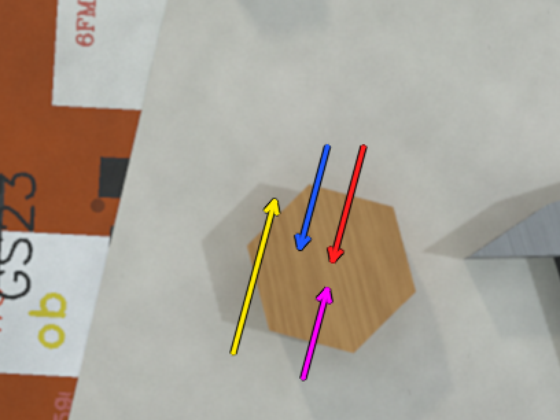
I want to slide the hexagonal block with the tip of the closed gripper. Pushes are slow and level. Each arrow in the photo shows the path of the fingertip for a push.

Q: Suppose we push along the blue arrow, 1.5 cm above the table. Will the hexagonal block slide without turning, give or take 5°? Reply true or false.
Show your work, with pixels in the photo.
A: The push goes from [327, 146] to [299, 247].
In the photo, it goes mostly down.
The center of mass is at [332, 270].
The push's line passes left of the center of mass.
Pushing down, left of the center of mass, turns it counterclockwise.
Answer: false
